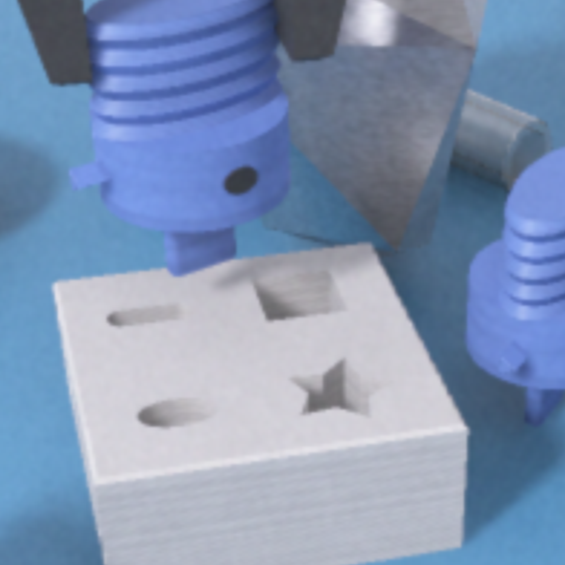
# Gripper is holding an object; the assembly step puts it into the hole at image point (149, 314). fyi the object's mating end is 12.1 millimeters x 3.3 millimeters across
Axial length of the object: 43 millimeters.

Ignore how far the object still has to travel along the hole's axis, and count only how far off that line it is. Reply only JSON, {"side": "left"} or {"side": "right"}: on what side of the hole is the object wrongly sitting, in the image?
{"side": "right"}
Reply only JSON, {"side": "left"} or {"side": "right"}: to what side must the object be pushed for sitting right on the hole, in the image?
{"side": "left"}
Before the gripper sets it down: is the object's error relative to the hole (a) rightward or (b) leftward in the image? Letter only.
a
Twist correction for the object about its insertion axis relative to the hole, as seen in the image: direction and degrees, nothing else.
clockwise 20.1°
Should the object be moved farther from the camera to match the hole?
No
